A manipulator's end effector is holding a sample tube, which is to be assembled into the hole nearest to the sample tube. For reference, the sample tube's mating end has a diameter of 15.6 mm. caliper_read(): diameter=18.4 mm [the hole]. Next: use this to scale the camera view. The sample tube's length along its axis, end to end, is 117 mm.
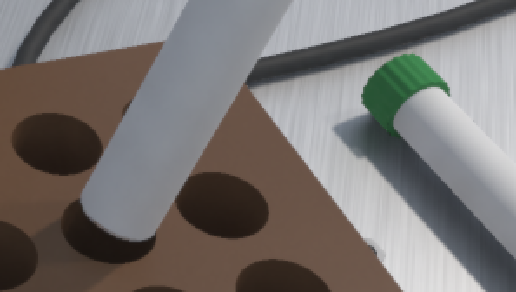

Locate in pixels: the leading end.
x=115, y=217

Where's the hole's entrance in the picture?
x=108, y=228

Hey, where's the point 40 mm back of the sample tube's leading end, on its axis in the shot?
x=217, y=40

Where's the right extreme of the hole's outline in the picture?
x=156, y=240

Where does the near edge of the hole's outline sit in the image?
x=100, y=262

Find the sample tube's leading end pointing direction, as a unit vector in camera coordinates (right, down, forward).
[-0.38, 0.78, 0.51]

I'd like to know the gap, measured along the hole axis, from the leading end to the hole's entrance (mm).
2.6 mm

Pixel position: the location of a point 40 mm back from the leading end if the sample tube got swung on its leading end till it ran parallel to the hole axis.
x=157, y=51

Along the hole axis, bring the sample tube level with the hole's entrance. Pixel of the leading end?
x=113, y=226

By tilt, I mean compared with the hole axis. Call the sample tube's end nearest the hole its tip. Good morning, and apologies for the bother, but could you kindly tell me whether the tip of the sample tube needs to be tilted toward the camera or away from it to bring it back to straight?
Away

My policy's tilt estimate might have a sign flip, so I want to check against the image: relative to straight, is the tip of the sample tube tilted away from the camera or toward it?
The tip is tilted toward the camera.

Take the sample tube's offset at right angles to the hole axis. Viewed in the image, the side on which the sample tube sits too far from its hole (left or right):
Right

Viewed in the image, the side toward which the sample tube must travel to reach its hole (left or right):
Left

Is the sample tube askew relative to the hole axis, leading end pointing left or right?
Left

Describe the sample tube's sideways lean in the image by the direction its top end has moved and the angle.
Right, 14°

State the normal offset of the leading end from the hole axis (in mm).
1.1 mm
